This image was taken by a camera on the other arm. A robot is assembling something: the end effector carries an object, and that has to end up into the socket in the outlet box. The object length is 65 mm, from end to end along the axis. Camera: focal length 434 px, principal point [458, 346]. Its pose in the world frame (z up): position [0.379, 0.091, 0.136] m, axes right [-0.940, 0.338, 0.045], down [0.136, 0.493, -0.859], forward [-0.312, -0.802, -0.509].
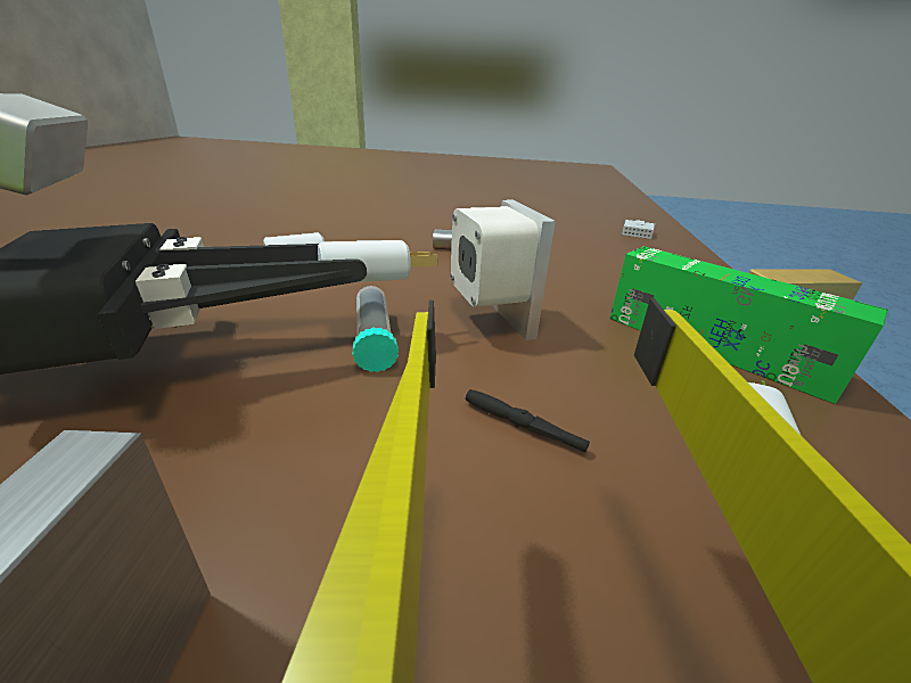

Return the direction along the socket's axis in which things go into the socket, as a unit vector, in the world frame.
[-1.00, 0.00, 0.00]
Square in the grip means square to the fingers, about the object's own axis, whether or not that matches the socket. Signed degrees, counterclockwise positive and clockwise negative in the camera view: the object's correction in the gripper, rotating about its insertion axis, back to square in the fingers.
-10°
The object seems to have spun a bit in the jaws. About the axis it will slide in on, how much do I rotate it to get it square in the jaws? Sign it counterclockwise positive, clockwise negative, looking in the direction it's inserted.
-10°
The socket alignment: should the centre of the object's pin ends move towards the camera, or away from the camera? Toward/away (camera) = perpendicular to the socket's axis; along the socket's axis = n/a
towards
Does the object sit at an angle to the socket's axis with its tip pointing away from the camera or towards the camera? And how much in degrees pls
away, 2°
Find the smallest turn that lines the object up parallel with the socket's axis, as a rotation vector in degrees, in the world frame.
[0, 3, -2]
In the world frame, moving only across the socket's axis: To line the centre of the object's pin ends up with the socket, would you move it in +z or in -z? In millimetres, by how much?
0 mm
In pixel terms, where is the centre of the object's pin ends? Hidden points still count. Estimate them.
[434, 258]
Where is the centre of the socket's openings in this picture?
[466, 259]
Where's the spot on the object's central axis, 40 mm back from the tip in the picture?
[367, 261]
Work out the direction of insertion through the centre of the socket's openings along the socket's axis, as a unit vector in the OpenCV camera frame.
[0.94, -0.14, 0.31]
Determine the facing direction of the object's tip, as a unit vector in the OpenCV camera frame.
[0.93, -0.11, 0.36]
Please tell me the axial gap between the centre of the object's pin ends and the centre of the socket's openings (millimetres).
19 mm
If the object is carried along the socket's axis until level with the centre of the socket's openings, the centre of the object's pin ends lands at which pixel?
[464, 256]
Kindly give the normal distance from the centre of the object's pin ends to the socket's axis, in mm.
5 mm
